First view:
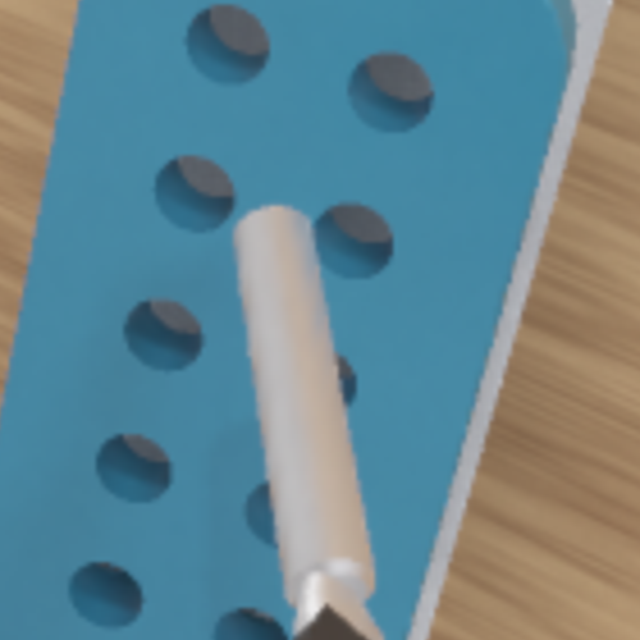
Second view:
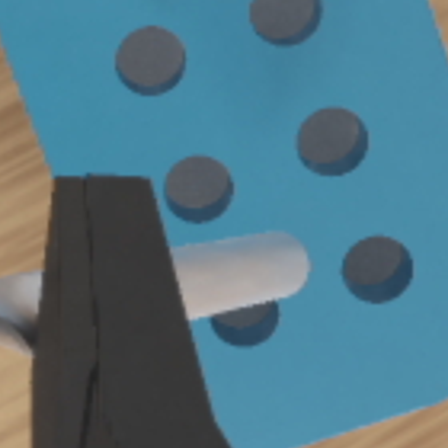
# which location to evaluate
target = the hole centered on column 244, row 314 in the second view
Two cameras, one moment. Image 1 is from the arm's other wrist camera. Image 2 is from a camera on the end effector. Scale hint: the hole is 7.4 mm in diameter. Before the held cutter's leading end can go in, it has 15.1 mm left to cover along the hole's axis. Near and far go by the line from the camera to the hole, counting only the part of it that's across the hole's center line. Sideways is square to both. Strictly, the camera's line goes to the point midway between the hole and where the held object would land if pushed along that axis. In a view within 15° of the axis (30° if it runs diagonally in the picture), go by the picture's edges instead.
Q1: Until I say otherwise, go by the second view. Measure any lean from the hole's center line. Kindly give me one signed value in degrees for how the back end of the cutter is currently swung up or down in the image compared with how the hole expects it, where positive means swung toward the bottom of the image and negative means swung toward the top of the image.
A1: -7°
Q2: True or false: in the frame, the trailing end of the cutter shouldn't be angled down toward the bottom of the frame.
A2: False
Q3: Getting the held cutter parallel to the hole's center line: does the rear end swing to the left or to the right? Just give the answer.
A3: Right
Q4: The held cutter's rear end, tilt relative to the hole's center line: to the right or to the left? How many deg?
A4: Left, 28°
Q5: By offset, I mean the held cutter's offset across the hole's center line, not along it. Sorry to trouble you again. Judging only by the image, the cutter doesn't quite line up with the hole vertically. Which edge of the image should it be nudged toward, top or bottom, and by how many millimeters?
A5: Bottom, 9.4 mm
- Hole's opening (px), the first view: [390, 92]
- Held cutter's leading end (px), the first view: [271, 229]
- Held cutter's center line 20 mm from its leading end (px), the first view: [302, 418]
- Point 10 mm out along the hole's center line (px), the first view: [367, 136]
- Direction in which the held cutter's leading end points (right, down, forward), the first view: [-0.14, -0.69, 0.71]
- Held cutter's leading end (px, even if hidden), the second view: [279, 264]
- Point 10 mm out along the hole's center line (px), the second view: [251, 340]
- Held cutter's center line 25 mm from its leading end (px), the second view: [163, 287]
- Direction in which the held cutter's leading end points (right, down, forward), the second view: [0.59, -0.06, 0.81]
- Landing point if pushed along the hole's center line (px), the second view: [266, 230]
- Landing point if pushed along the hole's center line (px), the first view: [312, 158]
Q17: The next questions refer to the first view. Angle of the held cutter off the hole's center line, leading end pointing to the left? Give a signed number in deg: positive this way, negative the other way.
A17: +27
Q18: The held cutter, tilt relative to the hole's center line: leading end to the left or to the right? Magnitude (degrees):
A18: Left, 27°
